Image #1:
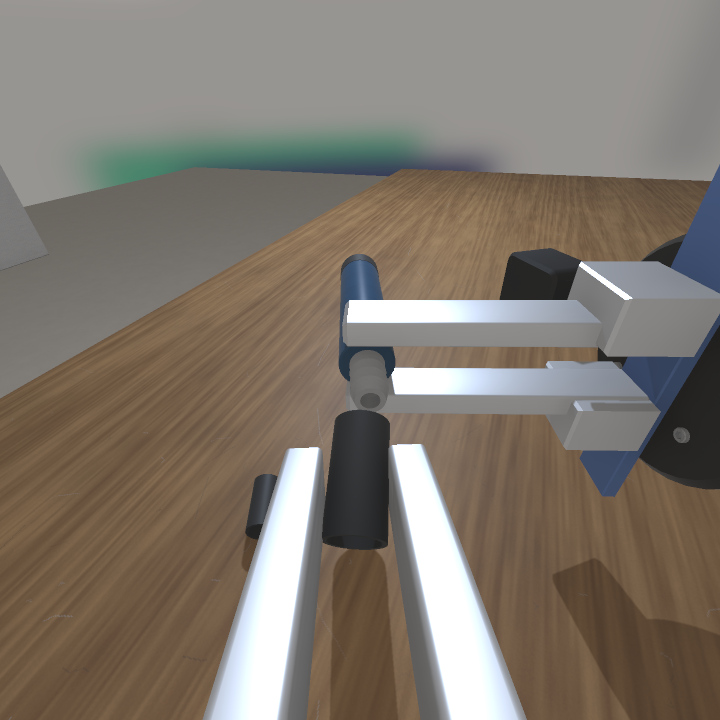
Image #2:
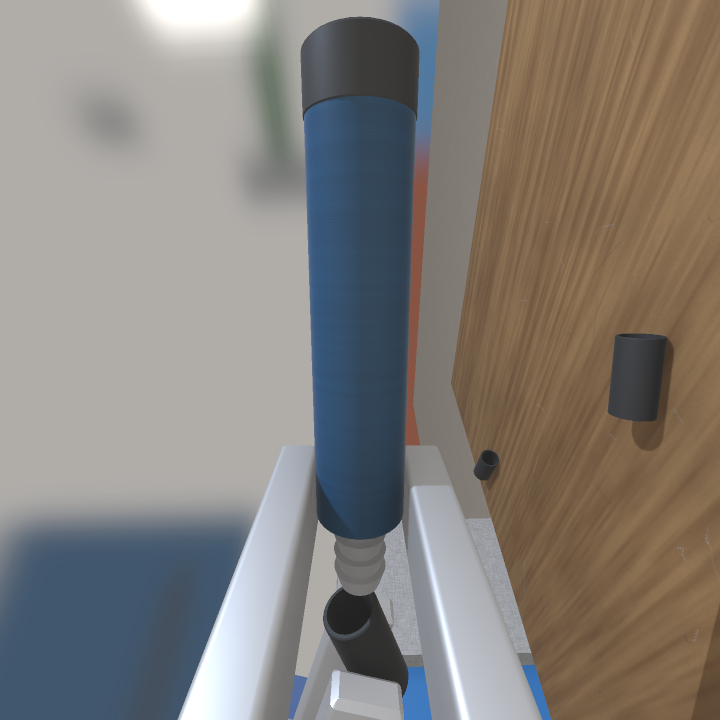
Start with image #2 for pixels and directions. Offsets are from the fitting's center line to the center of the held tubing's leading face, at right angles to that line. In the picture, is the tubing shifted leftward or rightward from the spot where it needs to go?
It's shifted leftward.
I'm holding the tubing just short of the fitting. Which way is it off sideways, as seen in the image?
Left.
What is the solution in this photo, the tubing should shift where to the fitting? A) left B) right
B
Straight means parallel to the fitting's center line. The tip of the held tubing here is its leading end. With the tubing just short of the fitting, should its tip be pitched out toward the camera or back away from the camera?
Back away from the camera
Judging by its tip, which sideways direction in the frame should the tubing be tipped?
Right
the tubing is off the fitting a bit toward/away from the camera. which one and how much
away, 2.9 mm
